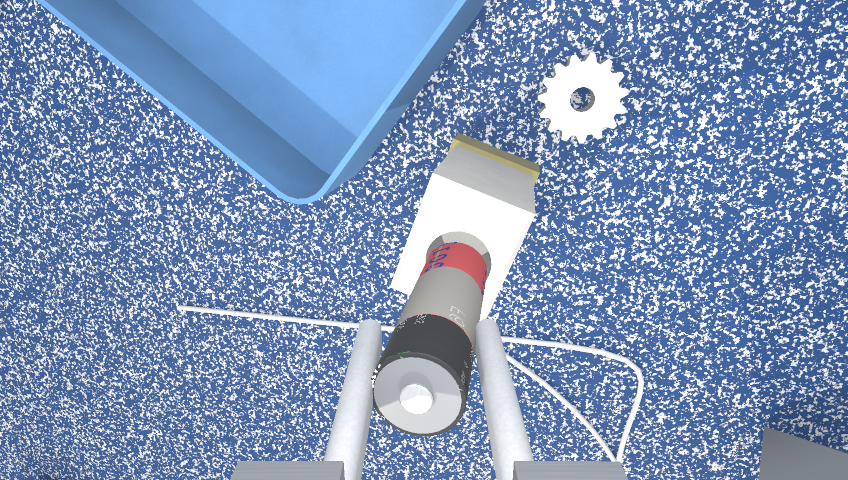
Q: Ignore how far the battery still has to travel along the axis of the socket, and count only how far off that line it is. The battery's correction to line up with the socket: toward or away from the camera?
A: Toward
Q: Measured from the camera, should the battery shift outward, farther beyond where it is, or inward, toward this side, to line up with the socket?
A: Inward
